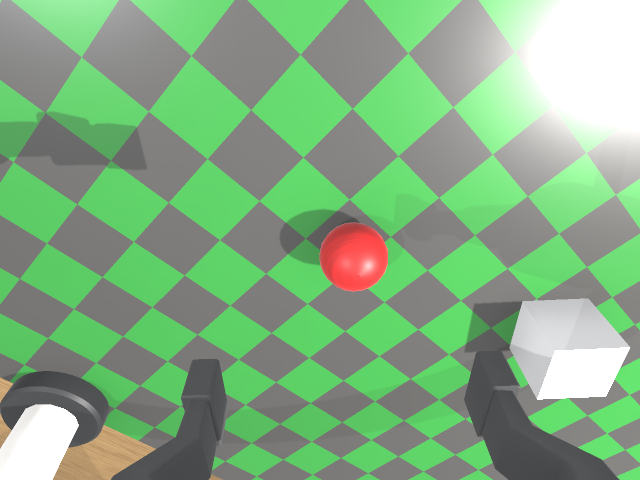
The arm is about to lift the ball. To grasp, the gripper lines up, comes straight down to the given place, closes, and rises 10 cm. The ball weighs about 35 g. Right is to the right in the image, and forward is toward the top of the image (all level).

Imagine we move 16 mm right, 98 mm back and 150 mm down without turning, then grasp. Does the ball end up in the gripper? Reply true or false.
false
